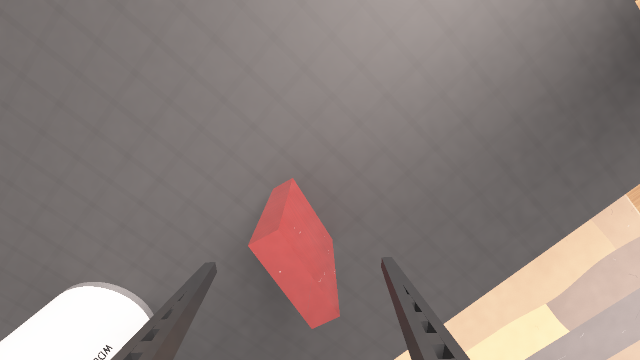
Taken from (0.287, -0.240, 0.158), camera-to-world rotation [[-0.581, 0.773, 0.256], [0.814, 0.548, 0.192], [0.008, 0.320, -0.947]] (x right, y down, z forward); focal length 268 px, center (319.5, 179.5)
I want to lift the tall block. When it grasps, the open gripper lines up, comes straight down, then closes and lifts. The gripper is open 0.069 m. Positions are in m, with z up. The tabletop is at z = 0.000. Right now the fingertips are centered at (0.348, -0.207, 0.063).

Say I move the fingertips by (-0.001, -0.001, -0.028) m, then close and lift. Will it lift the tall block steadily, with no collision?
Yes
